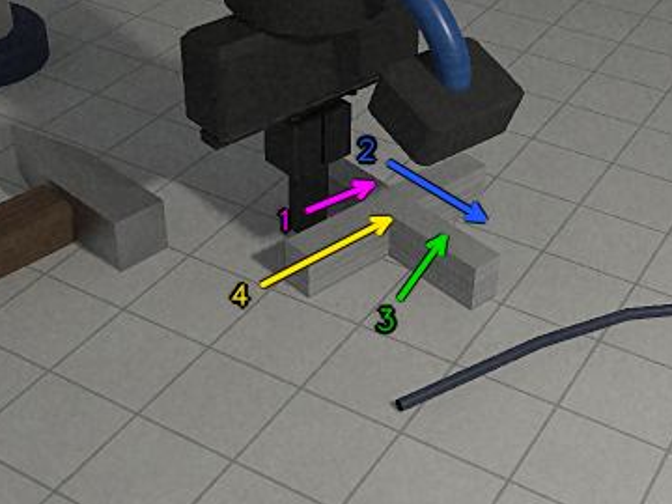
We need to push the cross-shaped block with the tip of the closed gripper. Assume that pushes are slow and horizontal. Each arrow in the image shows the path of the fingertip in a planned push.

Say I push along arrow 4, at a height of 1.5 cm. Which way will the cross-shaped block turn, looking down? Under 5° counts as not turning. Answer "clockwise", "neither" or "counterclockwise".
neither
